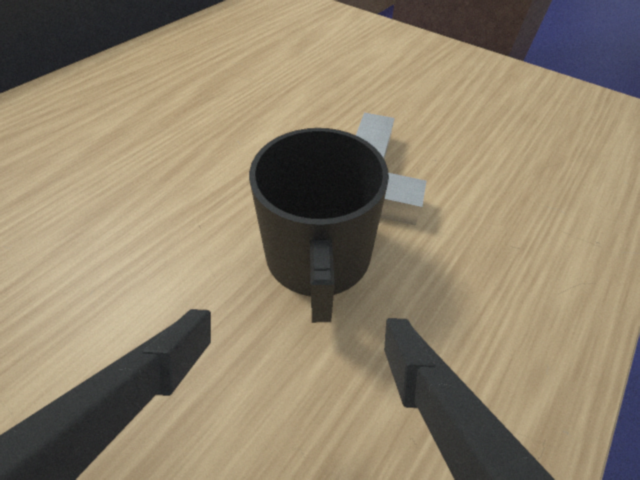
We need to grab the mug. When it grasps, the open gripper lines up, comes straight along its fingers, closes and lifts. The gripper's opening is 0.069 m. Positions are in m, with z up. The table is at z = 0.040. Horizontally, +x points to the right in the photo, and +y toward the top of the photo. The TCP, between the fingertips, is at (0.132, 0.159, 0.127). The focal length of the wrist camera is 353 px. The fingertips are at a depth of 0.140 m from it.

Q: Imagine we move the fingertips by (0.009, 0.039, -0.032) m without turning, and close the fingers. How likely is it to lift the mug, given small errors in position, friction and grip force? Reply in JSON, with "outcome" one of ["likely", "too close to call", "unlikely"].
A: {"outcome": "likely"}
